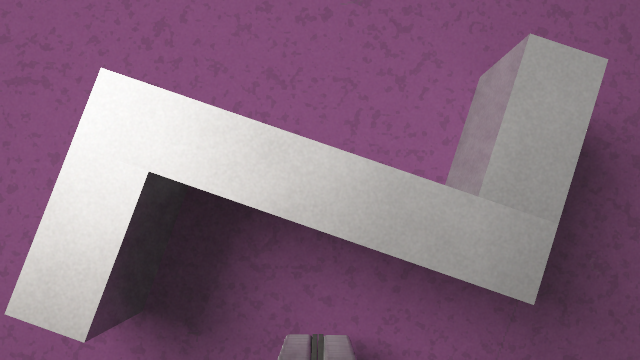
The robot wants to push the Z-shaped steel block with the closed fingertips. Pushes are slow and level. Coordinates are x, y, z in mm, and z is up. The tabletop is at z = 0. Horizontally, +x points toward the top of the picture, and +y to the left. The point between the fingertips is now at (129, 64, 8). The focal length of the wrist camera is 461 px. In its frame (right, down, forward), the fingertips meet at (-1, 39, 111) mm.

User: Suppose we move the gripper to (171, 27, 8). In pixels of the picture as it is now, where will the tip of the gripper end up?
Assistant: (467, 168)

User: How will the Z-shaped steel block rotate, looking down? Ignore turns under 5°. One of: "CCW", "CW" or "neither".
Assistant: CCW
